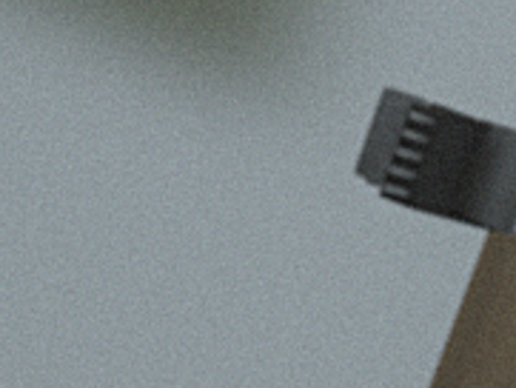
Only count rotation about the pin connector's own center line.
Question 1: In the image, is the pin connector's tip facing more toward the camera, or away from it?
toward
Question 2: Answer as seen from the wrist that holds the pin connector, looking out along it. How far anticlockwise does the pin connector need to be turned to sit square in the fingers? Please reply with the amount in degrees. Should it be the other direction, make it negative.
0.0
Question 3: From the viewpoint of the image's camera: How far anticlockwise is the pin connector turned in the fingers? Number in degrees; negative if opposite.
0.0
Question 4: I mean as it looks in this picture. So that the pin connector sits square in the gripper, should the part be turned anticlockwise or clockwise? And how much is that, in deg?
0.0 deg
